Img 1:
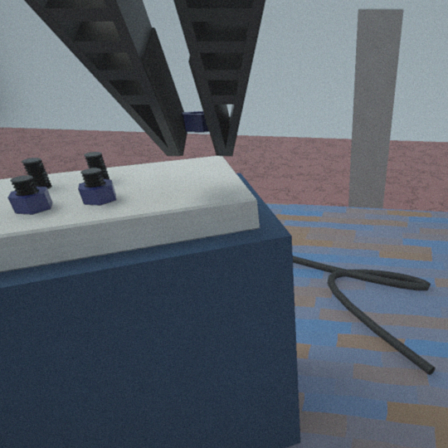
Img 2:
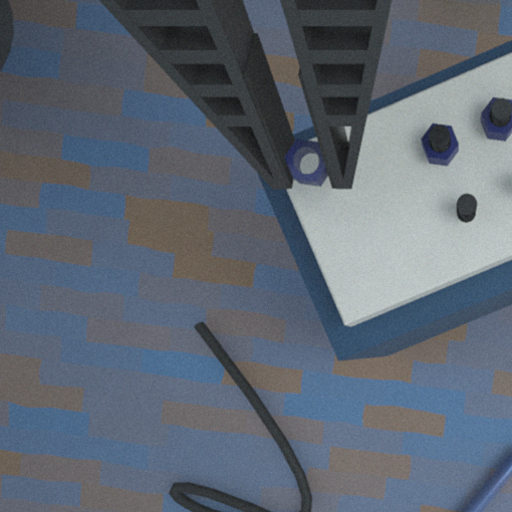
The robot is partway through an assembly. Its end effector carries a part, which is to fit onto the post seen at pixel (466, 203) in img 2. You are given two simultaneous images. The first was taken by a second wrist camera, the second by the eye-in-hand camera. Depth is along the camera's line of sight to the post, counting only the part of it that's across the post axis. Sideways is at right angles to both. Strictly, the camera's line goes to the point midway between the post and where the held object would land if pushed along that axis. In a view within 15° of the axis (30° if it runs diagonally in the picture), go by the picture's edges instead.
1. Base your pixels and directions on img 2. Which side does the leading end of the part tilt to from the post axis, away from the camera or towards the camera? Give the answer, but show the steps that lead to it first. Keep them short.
If it were straight, the part would be seen about 25° from end-on
It's seen about 21° from end-on
Its upper end leans 25 - 21 = 4° towards the camera, so its leading end points away from the camera
Answer: away
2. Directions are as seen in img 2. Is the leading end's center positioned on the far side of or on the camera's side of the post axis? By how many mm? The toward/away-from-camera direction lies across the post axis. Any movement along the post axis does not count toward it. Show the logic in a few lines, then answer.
Img 2: leading end at (312, 166), post at (466, 203)
Img 1: leading end at (200, 130), post at (92, 153)
Let g be the gap along the axis, d the offset away from img 2's camera, and s the offset to the right in img 2
s ≈ -35.7 mm
In img 2 it looks 5.8 mm out along the axis: 0.29 g + 0.86 d + 0.41 s = 5.8
In img 1 it looks 2.9 mm out along the axis: 0.97 g - 0.23 d + 0.03 s = 2.9
Solving: g = 9.0 mm, d = 20.7 mm
Answer: 20.7 mm to the far side
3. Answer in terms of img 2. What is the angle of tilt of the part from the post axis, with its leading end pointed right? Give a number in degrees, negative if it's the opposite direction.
2
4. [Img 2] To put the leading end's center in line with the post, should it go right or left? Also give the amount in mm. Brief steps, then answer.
Leading end at (312, 166), post at (466, 203)
Gap along the axis ≈ 8.9 mm
Pushed straight on, it lands at (321, 178)
Its miss has a component of 127.0 px left
Scale that way ≈ 3.56 px/mm
Offset = 127.0 / 3.56 = 35.7 mm
Answer: 35.7 mm right
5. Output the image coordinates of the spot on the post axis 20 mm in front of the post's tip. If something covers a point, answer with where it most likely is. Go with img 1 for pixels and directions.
(70, 87)
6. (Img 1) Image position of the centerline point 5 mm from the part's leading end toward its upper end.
(198, 113)
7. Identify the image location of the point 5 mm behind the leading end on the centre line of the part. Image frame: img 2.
(306, 160)
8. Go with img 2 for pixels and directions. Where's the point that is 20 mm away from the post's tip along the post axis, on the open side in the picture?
(469, 178)
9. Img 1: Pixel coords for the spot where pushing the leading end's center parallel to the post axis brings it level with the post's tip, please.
(205, 159)
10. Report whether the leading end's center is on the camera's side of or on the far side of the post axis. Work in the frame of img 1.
camera's side
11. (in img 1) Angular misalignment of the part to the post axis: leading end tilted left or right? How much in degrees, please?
2° left
